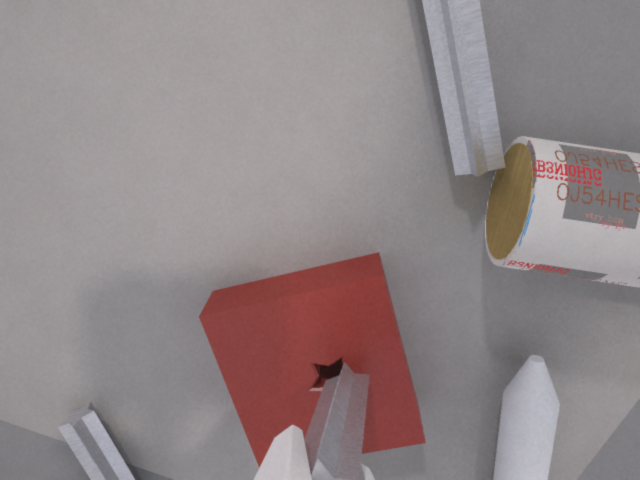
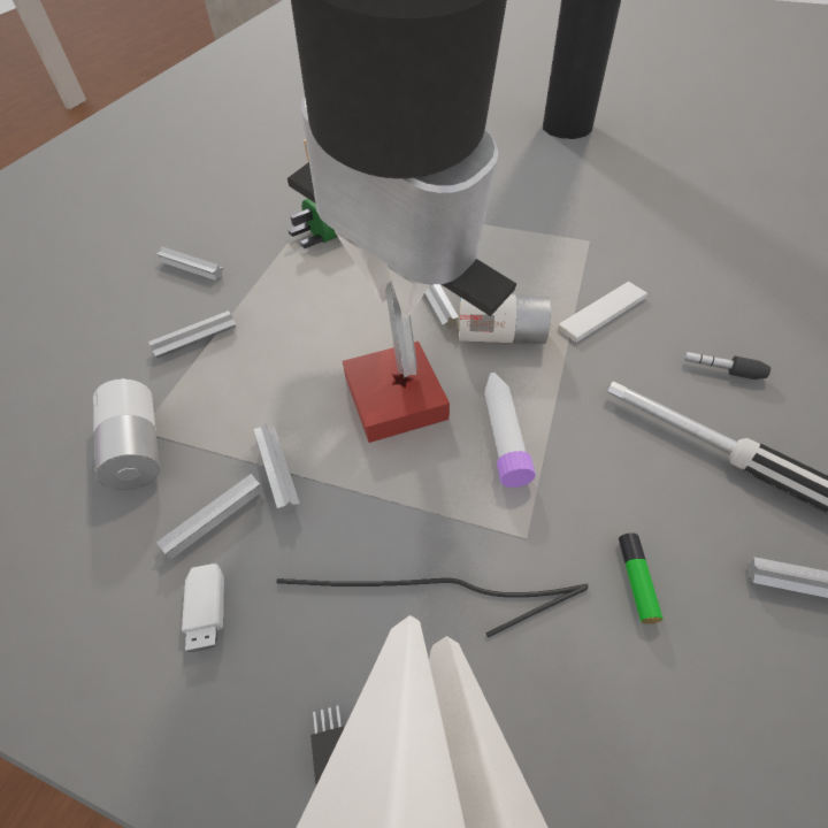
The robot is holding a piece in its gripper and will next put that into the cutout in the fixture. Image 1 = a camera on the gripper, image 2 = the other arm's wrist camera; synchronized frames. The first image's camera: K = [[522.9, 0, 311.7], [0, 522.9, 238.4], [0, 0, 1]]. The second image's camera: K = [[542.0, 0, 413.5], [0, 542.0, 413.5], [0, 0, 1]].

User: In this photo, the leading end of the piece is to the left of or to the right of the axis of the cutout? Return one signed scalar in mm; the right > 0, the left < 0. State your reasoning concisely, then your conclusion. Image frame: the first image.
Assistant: Leading end at (348, 384), cutout at (332, 378)
Gap along the axis ≈ 4.5 mm
Pushed straight in, it lands at (348, 375)
Its miss has a component of 16.0 px to the right
Scale that way ≈ 3.39 px/mm
Offset = 16.0 / 3.39 = 4.7 mm
Final answer: +4.7
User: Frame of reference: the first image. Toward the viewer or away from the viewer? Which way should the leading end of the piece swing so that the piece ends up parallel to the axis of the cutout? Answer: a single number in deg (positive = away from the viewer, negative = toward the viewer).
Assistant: -18
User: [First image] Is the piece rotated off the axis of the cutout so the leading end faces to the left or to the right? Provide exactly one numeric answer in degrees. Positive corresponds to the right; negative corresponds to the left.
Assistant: +4
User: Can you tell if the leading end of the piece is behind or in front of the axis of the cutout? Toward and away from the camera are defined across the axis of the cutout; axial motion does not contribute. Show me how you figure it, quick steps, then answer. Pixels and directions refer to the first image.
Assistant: The first image: leading end at (348, 384), cutout at (332, 378)
The second image: leading end at (408, 372), cutout at (401, 379)
Let g be the gap along the axis, d the offset away from the first image's camera, and s the offset to the right in the first image
s ≈ 4.7 mm
In the first image it looks 1.4 mm out along the axis: 0.59 g + 0.81 d - 0.02 s = 1.4
In the second image it looks 4.1 mm out along the axis: 0.67 g - 0.74 d - 0.01 s = 4.1
Solving: g = 4.6 mm, d = -1.5 mm
Final answer: In front
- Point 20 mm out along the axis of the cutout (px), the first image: (330, 425)
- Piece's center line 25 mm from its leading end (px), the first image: (341, 418)
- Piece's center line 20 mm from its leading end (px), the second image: (404, 344)
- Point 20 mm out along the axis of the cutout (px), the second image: (400, 357)
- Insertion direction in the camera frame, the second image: [0.03, 0.62, 0.78]
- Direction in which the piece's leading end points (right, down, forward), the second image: [0.12, 0.83, 0.55]
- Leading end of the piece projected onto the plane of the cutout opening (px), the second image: (408, 377)
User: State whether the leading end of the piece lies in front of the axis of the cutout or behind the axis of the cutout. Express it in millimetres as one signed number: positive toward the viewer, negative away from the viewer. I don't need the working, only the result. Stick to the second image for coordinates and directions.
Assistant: -1.5
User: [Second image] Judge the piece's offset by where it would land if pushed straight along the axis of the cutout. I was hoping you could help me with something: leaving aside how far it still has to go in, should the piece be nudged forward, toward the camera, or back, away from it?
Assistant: forward
